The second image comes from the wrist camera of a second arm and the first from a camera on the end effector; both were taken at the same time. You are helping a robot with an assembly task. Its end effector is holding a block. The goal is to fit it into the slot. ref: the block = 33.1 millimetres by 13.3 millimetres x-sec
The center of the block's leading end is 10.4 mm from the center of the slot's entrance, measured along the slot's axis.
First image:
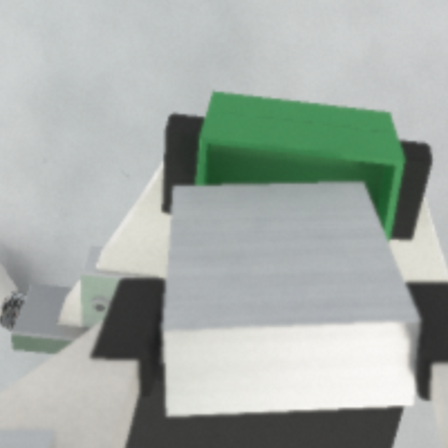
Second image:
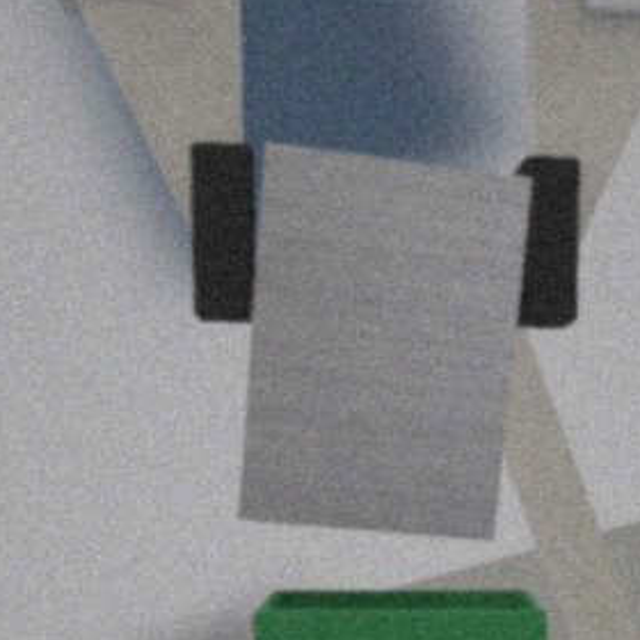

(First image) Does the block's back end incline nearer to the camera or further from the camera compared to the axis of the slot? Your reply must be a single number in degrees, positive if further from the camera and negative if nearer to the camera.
0
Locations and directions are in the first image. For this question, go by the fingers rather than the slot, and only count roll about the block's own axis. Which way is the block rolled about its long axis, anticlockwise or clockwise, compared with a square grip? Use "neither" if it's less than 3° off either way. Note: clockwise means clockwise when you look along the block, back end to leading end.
neither
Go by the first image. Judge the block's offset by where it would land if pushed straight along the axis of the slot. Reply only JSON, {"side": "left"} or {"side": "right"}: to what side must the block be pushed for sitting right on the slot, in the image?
{"side": "right"}
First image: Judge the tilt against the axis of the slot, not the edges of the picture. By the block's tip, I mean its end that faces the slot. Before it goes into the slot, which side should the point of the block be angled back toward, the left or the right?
It should be angled back toward the right.
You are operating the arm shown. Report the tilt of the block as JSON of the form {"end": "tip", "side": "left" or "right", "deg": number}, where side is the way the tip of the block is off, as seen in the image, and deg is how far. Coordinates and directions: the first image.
{"end": "tip", "side": "left", "deg": 5}
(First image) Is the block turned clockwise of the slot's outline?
No.
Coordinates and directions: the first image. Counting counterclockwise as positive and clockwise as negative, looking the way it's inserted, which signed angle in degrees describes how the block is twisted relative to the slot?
6°
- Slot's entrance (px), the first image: [296, 192]
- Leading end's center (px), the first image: [268, 218]
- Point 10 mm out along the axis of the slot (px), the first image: [297, 214]
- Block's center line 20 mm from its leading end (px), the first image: [277, 272]
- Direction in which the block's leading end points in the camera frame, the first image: [-0.09, -0.39, 0.92]
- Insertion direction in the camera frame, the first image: [0.00, -0.38, 0.92]
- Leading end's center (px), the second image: [364, 525]
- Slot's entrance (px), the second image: [400, 599]
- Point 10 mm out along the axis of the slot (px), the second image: [400, 527]
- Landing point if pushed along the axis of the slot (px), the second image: [364, 601]
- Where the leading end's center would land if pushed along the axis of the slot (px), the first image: [270, 195]
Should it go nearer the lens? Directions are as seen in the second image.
No
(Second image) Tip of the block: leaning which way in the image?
Left
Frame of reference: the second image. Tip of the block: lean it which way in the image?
Right
